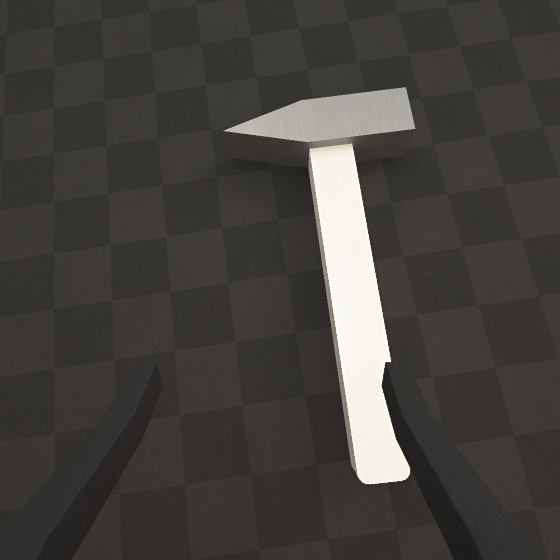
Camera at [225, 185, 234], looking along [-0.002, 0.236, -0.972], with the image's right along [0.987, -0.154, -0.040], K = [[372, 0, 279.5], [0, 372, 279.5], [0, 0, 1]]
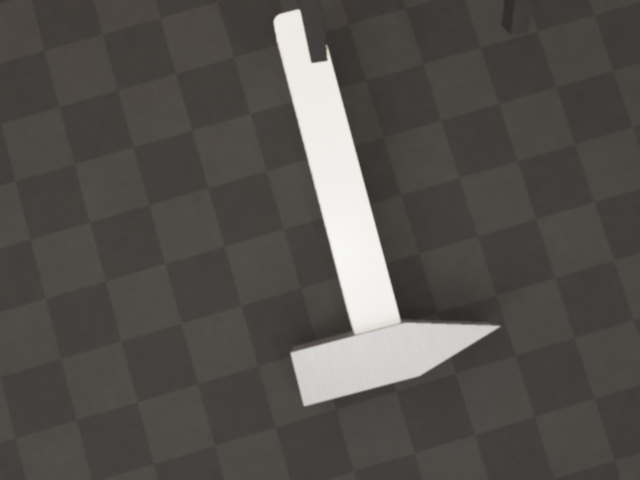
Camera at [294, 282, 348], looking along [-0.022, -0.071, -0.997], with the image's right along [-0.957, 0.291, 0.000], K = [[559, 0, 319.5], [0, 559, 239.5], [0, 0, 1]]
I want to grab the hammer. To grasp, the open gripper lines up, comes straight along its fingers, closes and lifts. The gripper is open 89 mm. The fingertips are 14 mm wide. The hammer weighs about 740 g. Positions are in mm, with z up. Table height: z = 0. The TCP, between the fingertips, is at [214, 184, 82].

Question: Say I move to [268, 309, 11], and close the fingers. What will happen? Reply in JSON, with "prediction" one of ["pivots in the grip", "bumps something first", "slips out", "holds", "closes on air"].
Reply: {"prediction": "holds"}

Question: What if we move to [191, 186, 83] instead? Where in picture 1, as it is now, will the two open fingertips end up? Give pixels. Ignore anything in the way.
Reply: [101, 380] and [324, 379]
